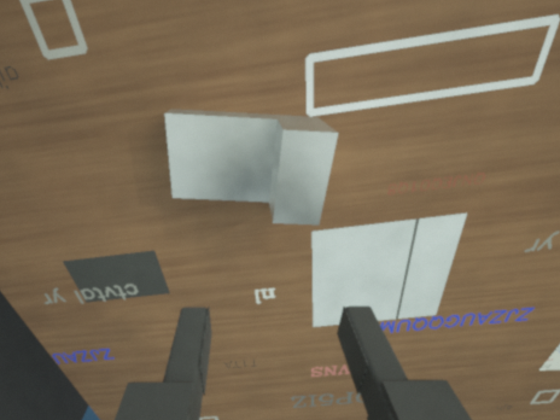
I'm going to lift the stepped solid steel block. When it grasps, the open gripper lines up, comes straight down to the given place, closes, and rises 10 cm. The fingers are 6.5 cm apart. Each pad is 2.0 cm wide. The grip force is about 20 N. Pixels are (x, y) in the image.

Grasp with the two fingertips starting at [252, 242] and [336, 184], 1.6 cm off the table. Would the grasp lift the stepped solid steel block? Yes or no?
No
